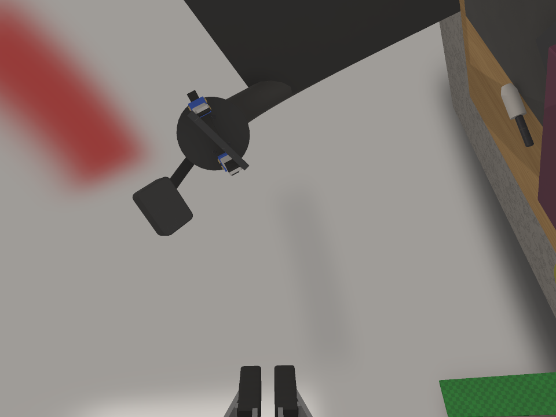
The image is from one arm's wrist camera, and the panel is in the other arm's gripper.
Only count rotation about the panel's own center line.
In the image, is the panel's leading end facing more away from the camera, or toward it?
toward
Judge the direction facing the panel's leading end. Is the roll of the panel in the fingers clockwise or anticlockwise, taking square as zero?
anticlockwise
